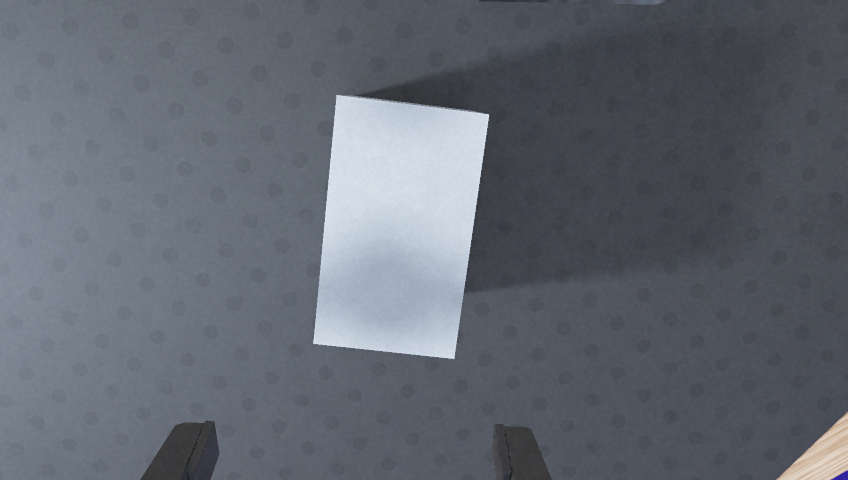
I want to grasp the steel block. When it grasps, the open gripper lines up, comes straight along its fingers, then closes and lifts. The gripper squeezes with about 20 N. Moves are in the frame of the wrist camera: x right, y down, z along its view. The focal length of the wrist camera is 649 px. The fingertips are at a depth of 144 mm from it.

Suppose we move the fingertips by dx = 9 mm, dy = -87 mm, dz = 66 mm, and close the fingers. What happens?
It swings in the fingers, since they grip too far from its center of mass.

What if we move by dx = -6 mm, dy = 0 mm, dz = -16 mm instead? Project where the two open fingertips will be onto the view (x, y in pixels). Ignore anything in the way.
(161, 462) and (471, 465)

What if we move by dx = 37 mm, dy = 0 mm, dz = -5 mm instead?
(384, 444) and (667, 447)
